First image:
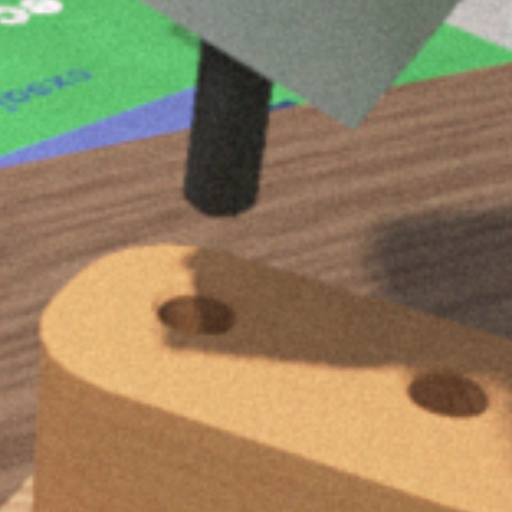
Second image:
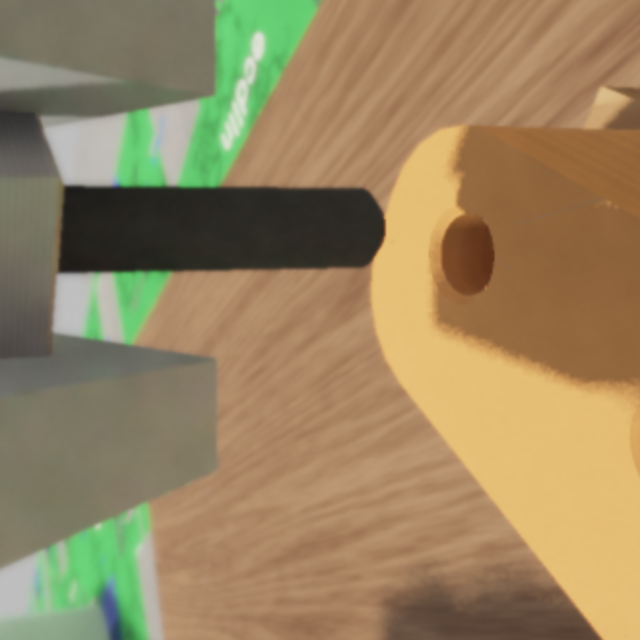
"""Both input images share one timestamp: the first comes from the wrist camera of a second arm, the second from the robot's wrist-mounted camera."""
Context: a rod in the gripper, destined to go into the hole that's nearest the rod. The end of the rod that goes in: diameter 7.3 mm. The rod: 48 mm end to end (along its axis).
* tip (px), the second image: (370, 227)
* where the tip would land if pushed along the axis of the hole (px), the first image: (209, 295)
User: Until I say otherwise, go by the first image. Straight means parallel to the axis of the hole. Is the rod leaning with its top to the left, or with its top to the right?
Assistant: Top to the right
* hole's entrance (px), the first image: (198, 309)
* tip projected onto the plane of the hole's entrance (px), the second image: (468, 227)
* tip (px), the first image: (218, 206)
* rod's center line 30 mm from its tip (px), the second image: (40, 229)
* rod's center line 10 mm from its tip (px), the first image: (230, 113)
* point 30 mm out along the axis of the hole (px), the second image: (154, 258)
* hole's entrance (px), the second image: (459, 254)
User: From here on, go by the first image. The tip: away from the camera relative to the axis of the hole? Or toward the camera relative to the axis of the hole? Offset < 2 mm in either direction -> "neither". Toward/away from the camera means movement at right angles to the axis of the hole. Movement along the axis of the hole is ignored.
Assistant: away
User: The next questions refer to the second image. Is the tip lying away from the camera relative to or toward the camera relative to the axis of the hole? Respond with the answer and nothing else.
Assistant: toward
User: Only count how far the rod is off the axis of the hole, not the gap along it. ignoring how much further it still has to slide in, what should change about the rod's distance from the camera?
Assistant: make it farther
